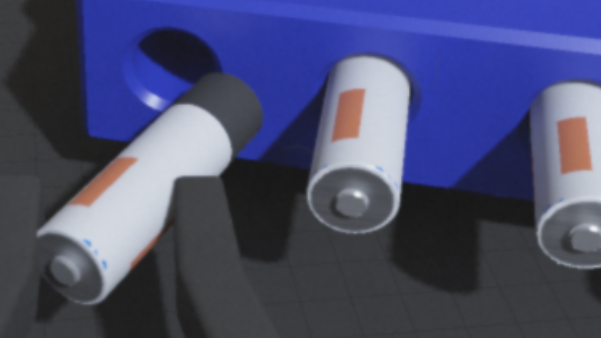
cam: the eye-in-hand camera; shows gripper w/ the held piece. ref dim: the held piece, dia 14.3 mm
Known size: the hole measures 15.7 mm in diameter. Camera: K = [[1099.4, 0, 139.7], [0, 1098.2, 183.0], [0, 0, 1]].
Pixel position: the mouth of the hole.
(172, 71)

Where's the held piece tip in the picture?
(228, 106)

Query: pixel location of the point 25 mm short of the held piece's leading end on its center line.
(155, 179)

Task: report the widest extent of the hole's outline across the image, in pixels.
86 px

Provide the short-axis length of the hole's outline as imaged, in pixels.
70 px

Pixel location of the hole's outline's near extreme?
(183, 37)

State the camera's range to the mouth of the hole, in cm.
20.0 cm

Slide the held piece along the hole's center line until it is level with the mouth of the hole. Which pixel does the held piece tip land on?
(231, 99)

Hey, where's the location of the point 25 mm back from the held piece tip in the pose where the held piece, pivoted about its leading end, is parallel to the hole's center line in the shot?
(202, 193)

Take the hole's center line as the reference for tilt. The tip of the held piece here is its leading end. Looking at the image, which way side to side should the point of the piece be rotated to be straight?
Left

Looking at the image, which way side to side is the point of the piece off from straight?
Right

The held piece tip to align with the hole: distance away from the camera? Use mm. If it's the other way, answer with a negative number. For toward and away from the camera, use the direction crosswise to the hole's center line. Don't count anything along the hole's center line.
-2

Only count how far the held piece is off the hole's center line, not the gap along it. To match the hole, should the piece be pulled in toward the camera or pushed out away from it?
Pulled in
